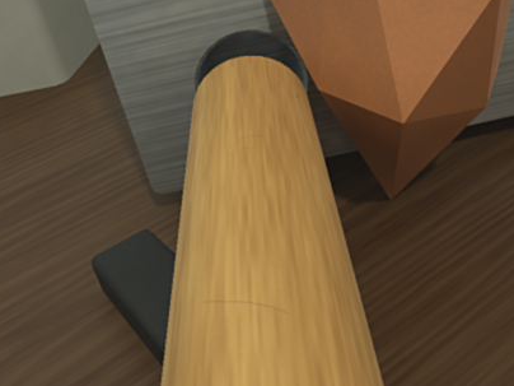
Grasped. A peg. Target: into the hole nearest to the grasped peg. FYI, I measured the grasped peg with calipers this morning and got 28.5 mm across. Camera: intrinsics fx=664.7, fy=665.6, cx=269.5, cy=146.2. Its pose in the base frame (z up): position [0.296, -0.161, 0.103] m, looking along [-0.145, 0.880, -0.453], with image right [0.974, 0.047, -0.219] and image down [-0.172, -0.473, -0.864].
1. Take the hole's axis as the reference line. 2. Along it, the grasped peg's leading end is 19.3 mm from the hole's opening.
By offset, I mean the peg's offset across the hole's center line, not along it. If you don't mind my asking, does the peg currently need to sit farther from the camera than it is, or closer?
farther
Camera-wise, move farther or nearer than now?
Farther
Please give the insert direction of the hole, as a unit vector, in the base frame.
[-0.10, 0.99, 0.00]
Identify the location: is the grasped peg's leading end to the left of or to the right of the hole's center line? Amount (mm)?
0.5 mm left
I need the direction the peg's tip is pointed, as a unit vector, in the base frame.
[-0.10, 0.99, 0.01]
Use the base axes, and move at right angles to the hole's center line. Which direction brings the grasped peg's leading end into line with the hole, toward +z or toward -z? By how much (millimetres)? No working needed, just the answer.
1.0 mm -z
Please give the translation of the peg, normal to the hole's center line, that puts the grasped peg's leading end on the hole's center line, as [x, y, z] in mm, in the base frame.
[0.3, 0.0, -1.0]
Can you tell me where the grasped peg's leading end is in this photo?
[251, 110]
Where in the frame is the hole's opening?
[251, 85]
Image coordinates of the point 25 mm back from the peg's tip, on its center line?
[254, 159]
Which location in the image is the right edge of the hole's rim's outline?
[303, 81]
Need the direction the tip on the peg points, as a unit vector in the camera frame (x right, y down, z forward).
[-0.05, -0.46, 0.88]
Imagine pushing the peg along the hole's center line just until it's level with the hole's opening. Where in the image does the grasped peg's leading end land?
[249, 82]
